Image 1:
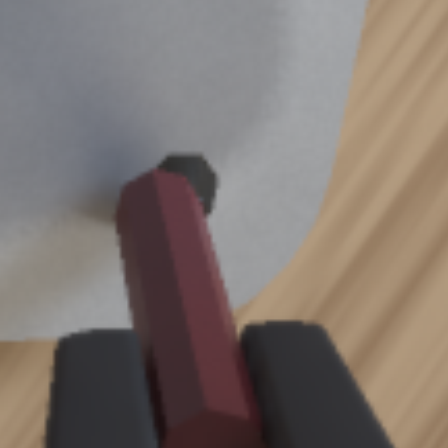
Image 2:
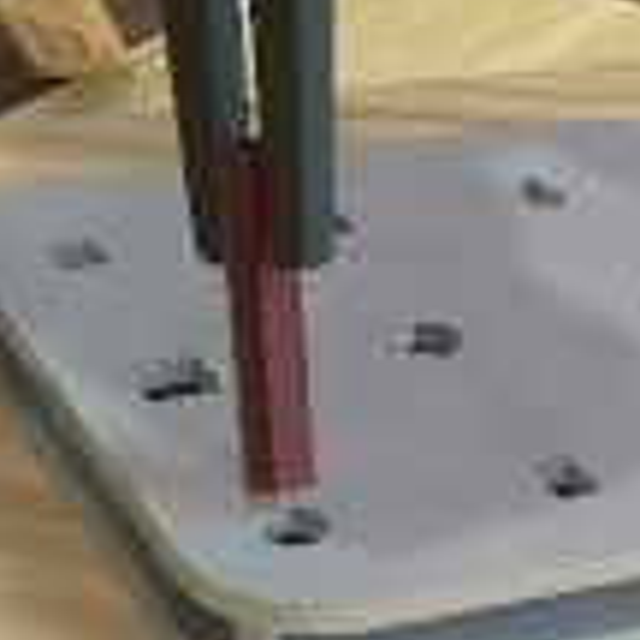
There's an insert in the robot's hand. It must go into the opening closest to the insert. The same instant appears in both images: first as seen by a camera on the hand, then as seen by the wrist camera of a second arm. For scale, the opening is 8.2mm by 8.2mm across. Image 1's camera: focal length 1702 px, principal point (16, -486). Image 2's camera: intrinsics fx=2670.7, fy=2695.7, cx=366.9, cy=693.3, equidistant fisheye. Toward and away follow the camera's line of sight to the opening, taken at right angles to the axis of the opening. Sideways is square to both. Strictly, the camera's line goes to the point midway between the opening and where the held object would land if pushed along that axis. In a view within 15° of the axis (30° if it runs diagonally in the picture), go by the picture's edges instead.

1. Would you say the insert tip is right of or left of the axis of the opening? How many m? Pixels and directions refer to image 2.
0.0014 m left
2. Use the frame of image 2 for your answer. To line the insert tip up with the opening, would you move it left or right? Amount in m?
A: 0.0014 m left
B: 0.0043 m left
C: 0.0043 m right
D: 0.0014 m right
D
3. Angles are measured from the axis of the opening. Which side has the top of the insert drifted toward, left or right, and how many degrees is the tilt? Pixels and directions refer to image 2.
Left, 8°
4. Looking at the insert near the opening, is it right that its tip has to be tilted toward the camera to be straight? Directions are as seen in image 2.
No
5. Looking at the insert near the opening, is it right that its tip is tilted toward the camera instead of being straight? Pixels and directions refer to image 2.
Yes
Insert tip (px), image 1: (158, 210)
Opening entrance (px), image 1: (177, 195)
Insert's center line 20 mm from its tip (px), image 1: (183, 327)
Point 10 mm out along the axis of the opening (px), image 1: (229, 252)
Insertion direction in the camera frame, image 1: [-0.37, -0.13, 0.92]
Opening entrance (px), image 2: (290, 525)
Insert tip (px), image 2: (280, 486)
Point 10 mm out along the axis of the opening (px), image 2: (295, 444)
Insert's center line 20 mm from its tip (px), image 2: (265, 302)
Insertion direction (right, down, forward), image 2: [-0.07, 0.82, 0.57]
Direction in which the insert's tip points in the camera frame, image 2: [0.07, 0.96, 0.26]
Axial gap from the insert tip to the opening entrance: 0.0029 m
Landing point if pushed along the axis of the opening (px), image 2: (278, 509)
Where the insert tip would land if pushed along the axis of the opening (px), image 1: (144, 194)
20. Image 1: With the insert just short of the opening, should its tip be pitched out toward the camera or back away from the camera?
Out toward the camera
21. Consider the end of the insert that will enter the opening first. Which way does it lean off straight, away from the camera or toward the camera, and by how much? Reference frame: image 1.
Away from the camera, 17°
